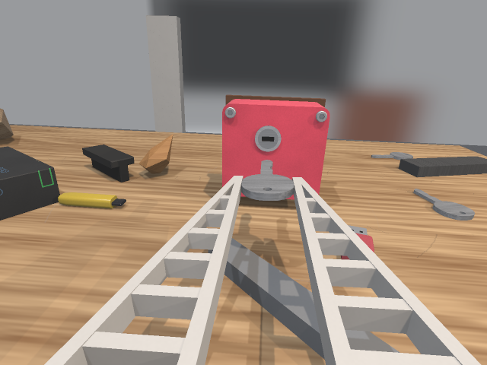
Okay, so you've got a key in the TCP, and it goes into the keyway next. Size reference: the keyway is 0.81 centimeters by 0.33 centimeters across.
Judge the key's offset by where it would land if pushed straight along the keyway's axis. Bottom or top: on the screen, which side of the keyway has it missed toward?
bottom
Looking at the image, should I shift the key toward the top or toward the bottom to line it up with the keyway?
Shift it toward the top of the image.
